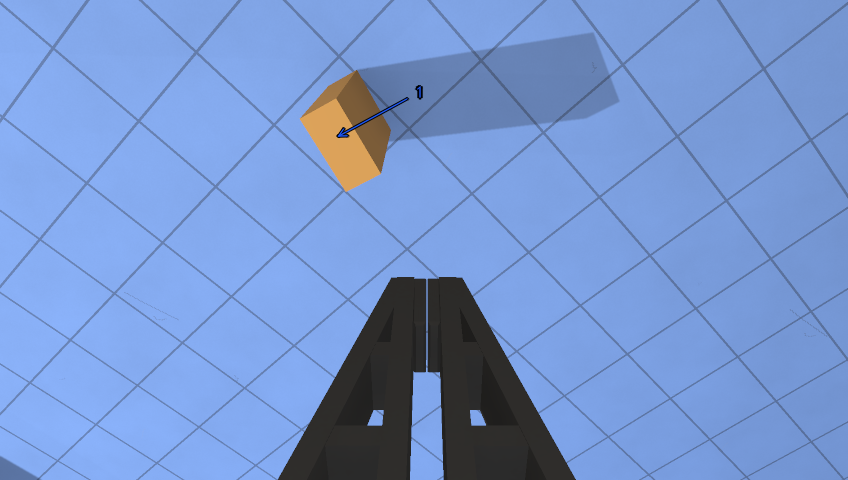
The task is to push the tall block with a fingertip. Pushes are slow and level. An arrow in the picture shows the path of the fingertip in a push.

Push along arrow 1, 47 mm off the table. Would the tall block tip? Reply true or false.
true

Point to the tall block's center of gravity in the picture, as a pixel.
(351, 125)
